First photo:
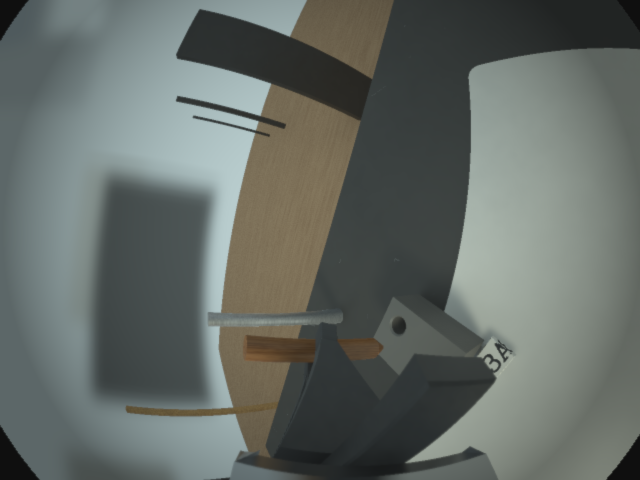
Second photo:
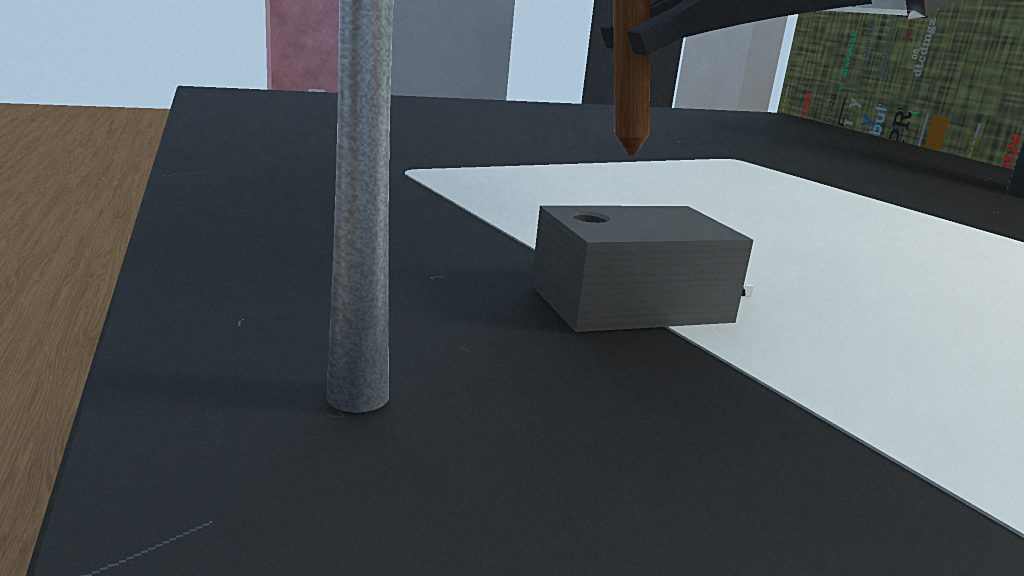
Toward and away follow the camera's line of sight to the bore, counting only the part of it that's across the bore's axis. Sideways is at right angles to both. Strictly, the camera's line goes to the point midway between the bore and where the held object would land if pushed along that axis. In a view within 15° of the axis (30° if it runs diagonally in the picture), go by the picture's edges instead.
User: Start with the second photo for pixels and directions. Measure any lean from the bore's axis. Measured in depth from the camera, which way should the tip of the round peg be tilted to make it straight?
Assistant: Toward the camera

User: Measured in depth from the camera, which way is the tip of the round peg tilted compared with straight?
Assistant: Away from the camera

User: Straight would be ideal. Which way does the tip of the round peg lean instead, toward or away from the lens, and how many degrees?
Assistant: Away from the lens, 3°

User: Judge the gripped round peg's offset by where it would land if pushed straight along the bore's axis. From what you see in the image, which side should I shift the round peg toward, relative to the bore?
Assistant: The left

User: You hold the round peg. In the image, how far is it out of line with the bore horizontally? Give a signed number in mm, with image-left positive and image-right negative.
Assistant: -12.5 mm

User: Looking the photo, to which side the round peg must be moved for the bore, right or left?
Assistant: Left

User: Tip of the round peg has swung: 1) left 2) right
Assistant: 2

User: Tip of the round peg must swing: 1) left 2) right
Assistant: 1

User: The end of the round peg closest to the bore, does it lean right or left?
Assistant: It leans right.

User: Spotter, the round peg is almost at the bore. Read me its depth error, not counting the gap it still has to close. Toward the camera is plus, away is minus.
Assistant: -2.4 mm
